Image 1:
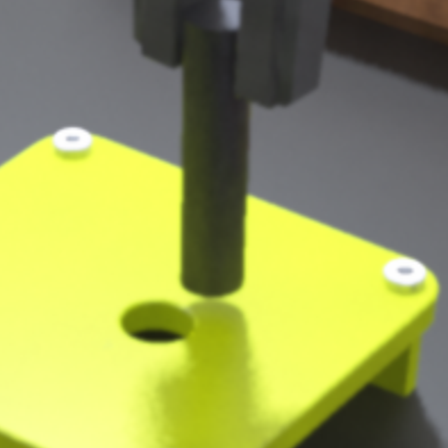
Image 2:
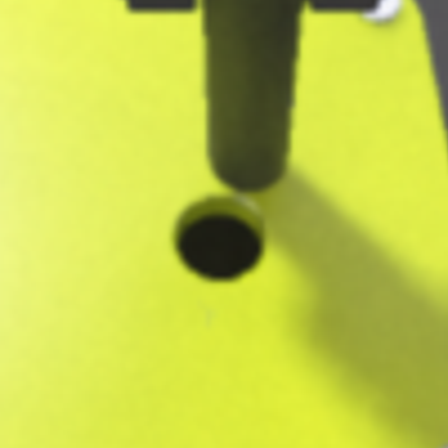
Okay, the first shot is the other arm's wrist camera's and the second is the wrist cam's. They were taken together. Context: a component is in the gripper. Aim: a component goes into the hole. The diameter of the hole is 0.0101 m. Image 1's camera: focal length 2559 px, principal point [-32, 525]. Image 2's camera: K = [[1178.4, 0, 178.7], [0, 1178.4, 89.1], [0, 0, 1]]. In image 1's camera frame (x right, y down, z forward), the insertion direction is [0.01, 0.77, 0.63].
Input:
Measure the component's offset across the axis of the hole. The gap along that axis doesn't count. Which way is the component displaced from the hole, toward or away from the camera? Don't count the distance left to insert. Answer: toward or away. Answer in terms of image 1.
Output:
away
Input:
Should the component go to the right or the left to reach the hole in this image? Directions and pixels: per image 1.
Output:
The left
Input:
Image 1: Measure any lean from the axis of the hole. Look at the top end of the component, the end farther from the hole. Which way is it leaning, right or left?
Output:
Left
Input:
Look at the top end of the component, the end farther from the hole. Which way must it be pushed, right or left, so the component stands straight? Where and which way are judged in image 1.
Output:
Right
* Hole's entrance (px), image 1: [157, 321]
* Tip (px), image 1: [211, 280]
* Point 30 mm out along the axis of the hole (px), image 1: [166, 128]
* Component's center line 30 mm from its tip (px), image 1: [216, 82]
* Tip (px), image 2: [248, 156]
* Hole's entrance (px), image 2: [220, 237]
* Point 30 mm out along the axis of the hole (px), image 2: [231, 97]
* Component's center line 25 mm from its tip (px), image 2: [252, 28]
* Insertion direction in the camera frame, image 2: [0.00, 0.51, 0.86]
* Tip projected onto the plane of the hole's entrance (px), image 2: [246, 173]
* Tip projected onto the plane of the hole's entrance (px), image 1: [210, 305]
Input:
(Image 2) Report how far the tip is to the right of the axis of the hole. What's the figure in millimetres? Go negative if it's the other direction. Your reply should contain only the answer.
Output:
2
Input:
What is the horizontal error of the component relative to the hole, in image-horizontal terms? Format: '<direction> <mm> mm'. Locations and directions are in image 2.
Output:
right 2 mm
